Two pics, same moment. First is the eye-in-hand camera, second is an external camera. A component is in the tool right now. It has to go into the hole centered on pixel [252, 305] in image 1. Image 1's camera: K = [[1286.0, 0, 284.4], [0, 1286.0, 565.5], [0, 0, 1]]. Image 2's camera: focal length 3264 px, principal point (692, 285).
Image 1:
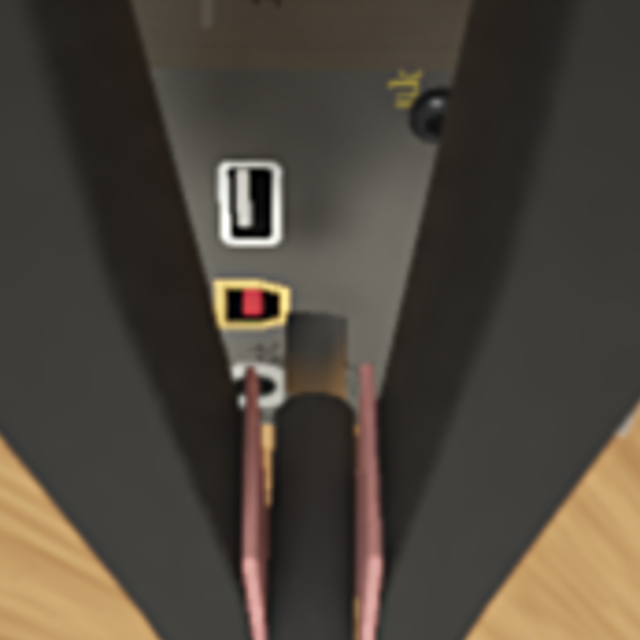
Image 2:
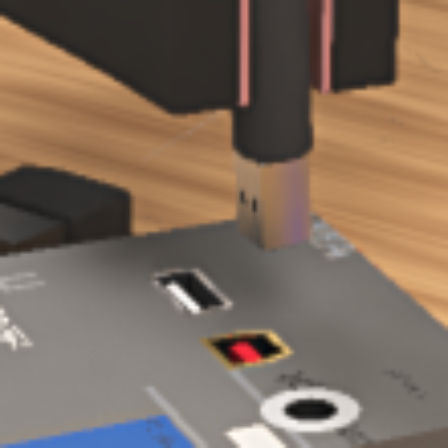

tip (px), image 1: (316, 330)
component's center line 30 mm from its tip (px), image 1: (312, 553)
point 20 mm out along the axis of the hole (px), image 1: (250, 438)
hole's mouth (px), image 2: (248, 348)
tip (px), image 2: (276, 237)
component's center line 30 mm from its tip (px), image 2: (267, 14)
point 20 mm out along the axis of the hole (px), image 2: (246, 202)
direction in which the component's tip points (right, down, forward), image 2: [-0.01, 0.92, 0.38]
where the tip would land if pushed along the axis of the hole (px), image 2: (277, 310)
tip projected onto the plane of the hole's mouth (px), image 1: (315, 260)

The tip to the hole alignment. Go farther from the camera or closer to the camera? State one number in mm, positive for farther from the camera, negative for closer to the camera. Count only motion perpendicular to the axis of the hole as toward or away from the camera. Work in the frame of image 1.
9.3

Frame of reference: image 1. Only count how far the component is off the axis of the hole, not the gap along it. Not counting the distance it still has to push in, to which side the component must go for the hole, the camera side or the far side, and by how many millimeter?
To the far side, 9.3 mm.

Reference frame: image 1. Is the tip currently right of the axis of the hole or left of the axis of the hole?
right

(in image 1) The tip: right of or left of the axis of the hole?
right

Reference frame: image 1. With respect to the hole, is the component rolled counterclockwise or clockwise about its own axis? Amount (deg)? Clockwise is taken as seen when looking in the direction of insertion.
counterclockwise, 2°

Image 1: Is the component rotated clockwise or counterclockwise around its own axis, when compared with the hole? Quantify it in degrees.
counterclockwise, 2°

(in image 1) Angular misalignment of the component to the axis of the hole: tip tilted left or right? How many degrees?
right, 1°
